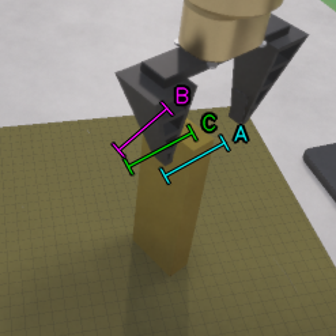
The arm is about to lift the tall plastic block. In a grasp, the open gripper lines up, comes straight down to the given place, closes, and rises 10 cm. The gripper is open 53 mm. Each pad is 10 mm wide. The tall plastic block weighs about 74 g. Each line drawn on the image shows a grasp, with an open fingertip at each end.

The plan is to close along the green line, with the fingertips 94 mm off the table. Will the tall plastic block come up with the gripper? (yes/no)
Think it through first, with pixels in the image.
Open fingertips: [128, 166] and [192, 132]
Way in: clear.
The fingers overlap it by 26 mm from their tips.
Width at the pads: 16 mm
Once gripped, the pads press on it head-on.
Weight: about 74 g
Center of mass: [168, 195], 11 mm horizontally from the middle of where it's gripped
The pads can hold that.
Answer: yes
